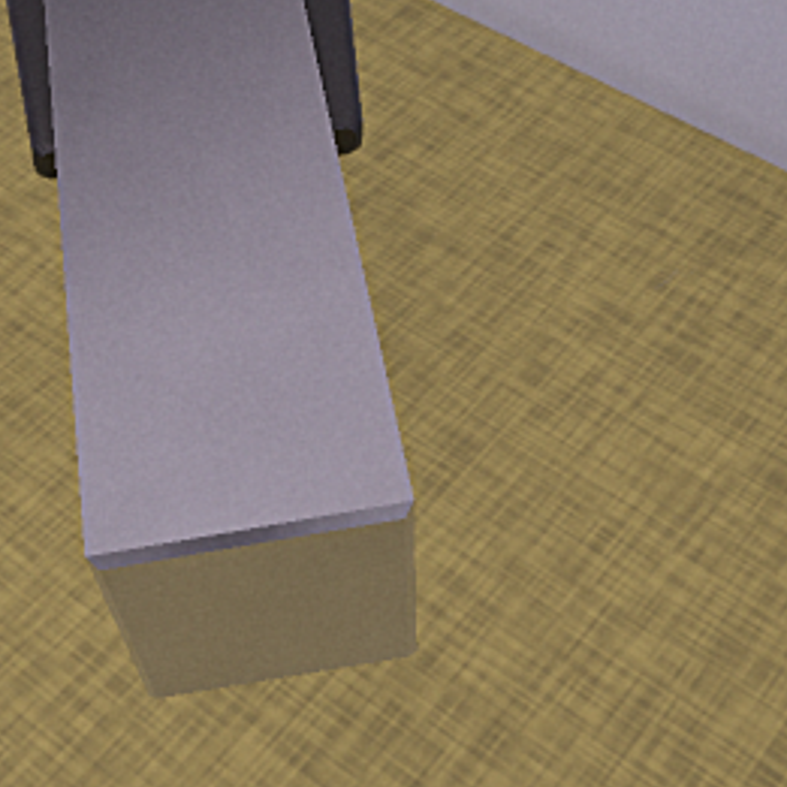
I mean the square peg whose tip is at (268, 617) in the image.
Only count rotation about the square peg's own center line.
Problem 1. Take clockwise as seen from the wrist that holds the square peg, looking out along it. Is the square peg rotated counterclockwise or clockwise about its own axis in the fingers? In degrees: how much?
Clockwise, 7.0 degrees

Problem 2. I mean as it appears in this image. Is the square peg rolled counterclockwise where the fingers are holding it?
Yes

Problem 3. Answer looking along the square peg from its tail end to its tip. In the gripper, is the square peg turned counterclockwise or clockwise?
Clockwise
